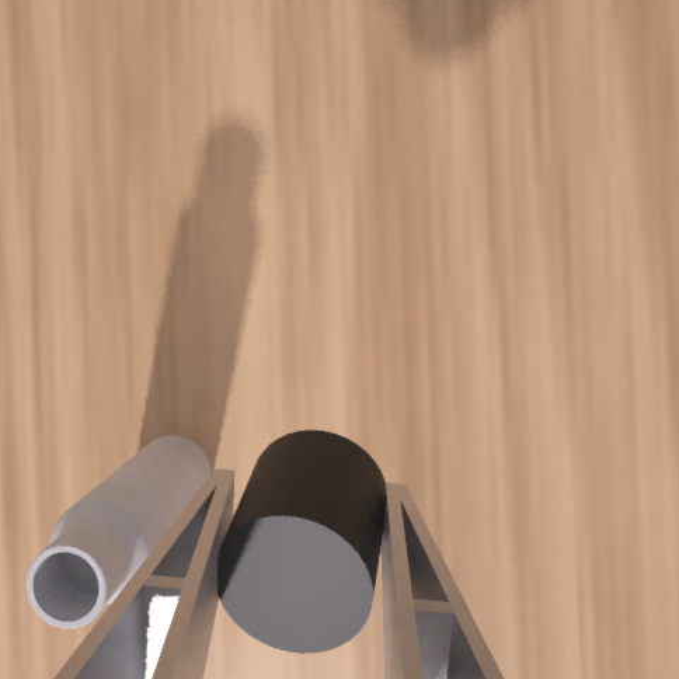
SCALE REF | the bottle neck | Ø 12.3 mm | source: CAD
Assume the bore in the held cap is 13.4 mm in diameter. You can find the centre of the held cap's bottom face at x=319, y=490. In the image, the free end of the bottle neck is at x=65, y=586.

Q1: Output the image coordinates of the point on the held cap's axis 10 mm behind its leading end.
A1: x=305, y=537

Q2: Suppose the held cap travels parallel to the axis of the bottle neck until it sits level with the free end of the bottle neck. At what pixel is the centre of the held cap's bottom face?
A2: x=324, y=474

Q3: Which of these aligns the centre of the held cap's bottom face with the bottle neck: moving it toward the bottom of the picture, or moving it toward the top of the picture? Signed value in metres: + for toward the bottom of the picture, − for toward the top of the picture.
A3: +0.0177

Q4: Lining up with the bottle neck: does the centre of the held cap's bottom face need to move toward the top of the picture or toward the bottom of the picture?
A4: Down

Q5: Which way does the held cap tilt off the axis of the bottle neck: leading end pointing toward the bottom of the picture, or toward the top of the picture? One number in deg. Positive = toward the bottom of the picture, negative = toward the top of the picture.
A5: -17

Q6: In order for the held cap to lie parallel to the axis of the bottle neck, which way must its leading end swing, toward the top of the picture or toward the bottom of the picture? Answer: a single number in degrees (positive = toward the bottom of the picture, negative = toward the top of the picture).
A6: +17

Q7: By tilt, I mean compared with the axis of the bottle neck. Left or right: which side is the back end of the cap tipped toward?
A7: Left

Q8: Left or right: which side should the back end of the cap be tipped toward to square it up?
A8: Right
